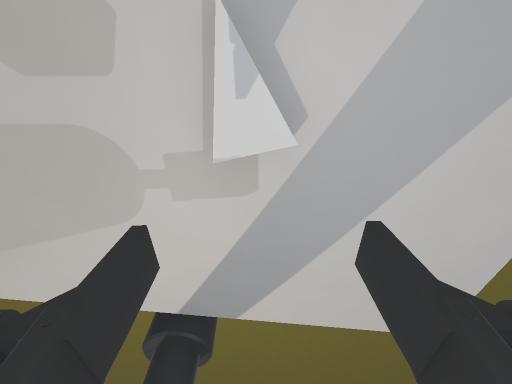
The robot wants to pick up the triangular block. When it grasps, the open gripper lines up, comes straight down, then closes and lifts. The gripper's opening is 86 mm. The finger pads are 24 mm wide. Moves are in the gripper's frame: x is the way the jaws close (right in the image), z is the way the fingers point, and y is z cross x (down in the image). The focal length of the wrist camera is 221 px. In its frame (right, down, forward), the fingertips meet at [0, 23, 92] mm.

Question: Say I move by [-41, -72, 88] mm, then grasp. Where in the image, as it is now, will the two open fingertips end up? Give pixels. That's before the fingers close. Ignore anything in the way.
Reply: [115, 59] and [256, 56]

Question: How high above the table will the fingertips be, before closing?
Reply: 14 mm

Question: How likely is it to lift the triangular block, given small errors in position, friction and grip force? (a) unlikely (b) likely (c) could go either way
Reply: a
